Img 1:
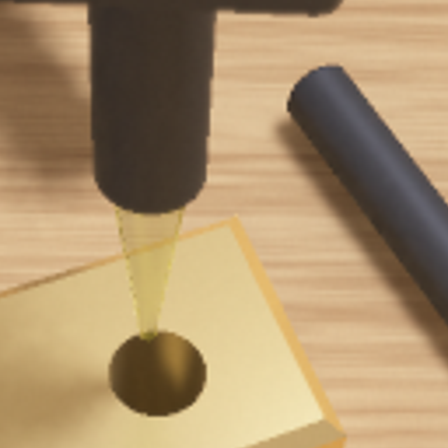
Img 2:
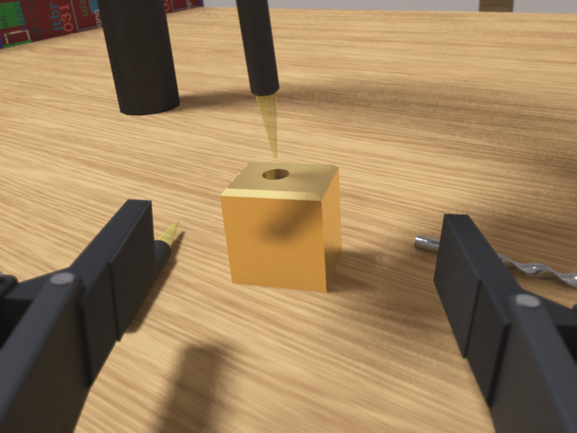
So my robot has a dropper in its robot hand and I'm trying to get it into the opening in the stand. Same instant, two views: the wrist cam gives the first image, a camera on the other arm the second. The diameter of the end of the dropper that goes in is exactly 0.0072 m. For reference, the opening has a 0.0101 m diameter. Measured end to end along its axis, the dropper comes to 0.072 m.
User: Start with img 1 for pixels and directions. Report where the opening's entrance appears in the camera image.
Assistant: [157, 373]
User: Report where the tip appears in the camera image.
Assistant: [147, 335]
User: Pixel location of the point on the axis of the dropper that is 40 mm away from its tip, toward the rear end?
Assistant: [152, 46]
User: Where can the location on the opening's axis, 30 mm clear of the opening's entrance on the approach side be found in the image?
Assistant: [162, 208]
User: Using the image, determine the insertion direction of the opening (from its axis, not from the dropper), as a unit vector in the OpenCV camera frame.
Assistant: [-0.10, 0.43, 0.89]
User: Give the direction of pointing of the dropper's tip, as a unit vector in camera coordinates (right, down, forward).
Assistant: [-0.10, 0.51, 0.86]
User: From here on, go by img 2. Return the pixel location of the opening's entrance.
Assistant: [275, 174]
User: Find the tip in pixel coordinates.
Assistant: [275, 157]
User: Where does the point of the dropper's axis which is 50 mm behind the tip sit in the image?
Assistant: [253, 12]
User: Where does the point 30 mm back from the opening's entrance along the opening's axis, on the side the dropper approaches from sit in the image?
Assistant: [268, 92]
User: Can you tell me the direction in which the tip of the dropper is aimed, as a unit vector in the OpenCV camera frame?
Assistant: [0.13, 0.86, 0.50]
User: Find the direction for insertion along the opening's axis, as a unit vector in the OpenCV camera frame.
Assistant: [0.08, 0.89, 0.45]
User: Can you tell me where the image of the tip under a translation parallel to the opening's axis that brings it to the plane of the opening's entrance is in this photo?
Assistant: [277, 175]
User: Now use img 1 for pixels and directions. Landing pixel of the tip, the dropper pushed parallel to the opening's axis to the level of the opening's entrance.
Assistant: [147, 368]
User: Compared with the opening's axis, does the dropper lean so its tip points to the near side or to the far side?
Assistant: Near side
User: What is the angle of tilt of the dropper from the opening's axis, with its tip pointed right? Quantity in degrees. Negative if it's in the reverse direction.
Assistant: 0.0
